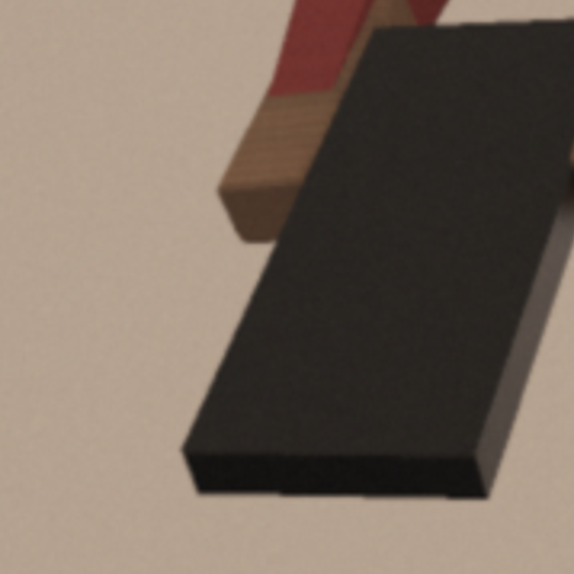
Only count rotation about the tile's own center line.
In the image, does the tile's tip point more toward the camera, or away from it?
toward
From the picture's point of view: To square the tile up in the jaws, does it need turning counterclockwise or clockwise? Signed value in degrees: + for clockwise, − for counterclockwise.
-6
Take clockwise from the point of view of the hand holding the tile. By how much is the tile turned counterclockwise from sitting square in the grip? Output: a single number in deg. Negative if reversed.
6
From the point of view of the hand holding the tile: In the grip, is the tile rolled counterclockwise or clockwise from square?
counterclockwise
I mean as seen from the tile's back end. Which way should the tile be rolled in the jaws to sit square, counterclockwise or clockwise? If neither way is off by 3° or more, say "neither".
clockwise
